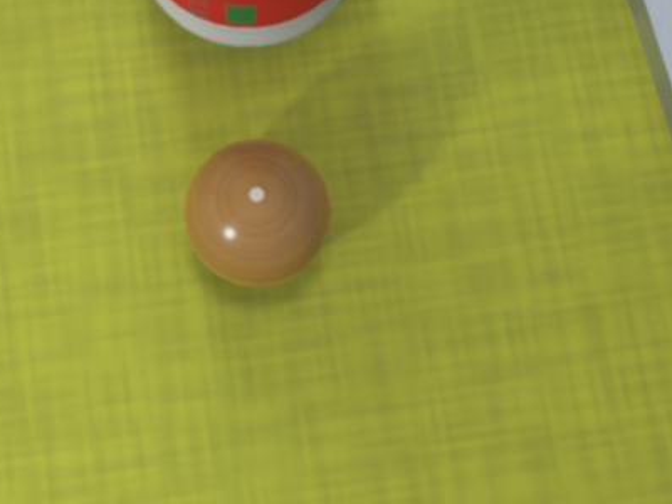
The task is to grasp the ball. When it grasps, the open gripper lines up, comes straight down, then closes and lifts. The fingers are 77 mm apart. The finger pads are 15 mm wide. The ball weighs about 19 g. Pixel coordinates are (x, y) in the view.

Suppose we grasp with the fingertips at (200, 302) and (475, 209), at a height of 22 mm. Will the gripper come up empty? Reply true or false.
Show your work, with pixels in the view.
Way in: clear.
The fingers overlap it by 14 mm from their tips.
They only catch its edge, so the first finger pushes it aside.
Answer: true
